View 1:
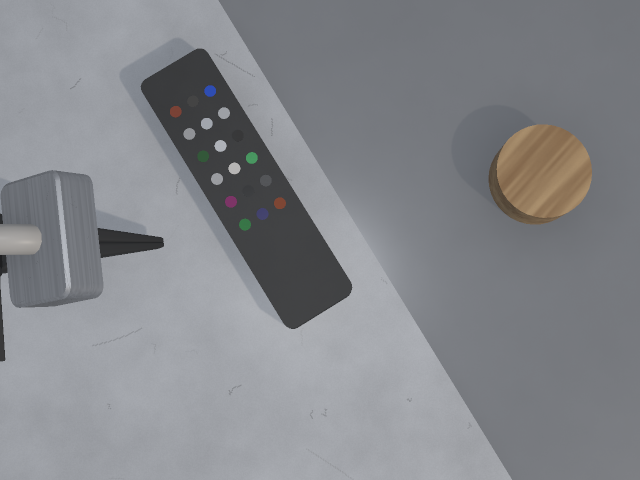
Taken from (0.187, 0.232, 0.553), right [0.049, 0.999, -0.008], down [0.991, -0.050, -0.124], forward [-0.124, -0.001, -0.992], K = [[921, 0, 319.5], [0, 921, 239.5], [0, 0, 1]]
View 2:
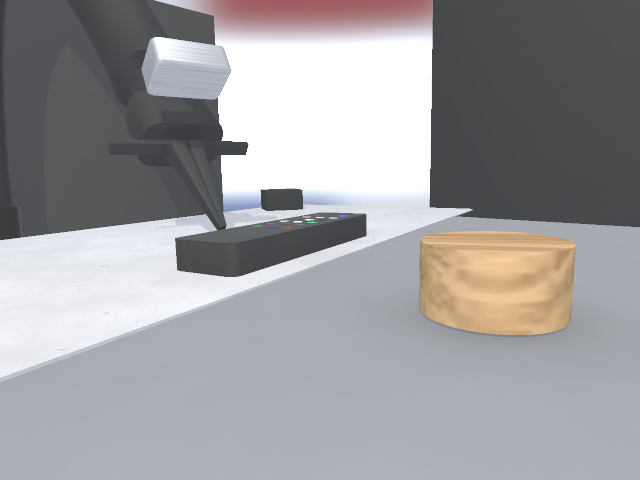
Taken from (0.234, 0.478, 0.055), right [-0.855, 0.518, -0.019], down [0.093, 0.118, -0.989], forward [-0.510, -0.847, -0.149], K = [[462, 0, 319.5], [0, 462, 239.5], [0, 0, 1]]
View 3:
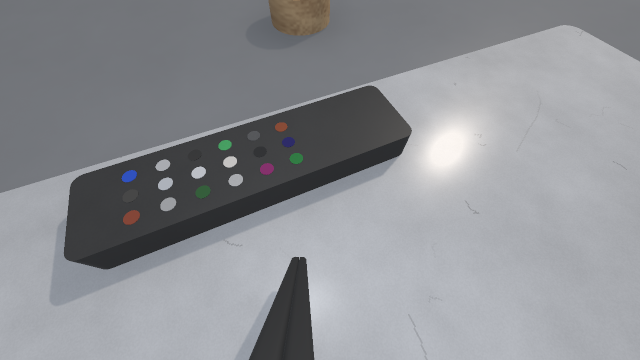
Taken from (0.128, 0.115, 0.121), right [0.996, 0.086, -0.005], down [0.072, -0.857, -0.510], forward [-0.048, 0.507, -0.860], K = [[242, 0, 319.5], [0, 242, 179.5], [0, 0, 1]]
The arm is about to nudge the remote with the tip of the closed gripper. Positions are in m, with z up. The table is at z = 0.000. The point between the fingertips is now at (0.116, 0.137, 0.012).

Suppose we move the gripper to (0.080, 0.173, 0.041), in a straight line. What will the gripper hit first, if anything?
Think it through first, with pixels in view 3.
Path of the gripper's tip: (299, 262) to (218, 150)
Height above the table: 0.012 m to 0.041 m
Nothing is in the way.
Answer: Nothing
